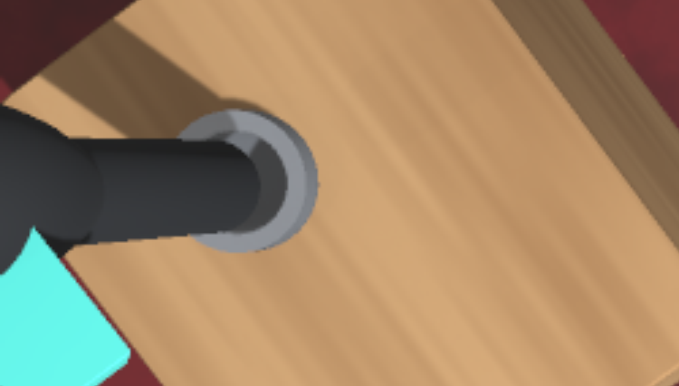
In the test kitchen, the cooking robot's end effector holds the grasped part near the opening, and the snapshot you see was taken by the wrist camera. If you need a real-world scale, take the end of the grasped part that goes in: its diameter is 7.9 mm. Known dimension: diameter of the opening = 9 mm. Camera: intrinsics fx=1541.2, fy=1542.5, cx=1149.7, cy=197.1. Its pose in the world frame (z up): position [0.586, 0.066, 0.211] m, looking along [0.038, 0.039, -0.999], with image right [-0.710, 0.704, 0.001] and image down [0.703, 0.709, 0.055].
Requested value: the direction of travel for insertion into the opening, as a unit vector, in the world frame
[0.00, 0.00, -1.00]
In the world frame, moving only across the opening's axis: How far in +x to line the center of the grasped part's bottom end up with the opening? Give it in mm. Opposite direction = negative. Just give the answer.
1.4
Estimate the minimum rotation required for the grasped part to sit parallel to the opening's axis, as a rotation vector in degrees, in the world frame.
[0, 2, 0]
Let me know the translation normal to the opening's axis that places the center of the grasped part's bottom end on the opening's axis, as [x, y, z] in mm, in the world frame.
[1.4, -1.5, 0.0]
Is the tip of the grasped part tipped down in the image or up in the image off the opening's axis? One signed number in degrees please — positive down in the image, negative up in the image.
1
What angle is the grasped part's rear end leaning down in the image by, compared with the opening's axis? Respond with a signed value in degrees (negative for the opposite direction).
-1
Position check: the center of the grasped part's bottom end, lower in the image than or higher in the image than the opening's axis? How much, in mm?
0.3 mm lower
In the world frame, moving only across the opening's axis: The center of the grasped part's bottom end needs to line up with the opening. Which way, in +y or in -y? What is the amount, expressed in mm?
1.5 mm -y
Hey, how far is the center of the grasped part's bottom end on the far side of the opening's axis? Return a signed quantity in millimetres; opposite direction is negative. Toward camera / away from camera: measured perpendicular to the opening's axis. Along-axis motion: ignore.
-2.0
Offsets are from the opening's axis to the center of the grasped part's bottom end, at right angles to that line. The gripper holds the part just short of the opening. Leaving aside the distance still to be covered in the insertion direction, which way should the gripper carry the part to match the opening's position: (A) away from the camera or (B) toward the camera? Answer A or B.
A
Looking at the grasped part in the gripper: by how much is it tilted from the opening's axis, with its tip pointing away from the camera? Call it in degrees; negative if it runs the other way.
2
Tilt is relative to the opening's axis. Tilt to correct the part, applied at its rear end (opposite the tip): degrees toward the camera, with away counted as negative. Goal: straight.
-2°
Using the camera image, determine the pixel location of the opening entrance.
(234, 181)
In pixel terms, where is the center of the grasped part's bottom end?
(215, 186)
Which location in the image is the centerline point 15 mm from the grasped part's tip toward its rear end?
(100, 190)
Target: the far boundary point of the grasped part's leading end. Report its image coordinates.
(168, 190)
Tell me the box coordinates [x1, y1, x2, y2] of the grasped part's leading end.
[168, 139, 262, 232]
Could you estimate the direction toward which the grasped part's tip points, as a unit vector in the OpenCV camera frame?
[-0.03, -0.03, 1.00]
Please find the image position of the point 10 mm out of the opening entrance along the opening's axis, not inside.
(162, 187)
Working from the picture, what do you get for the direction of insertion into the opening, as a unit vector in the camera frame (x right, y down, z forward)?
[0.00, -0.05, 1.00]
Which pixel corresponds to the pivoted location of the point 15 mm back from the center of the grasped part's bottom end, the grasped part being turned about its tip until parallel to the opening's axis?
(94, 195)
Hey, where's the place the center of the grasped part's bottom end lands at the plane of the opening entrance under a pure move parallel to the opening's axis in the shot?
(257, 183)
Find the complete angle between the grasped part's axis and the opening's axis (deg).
2
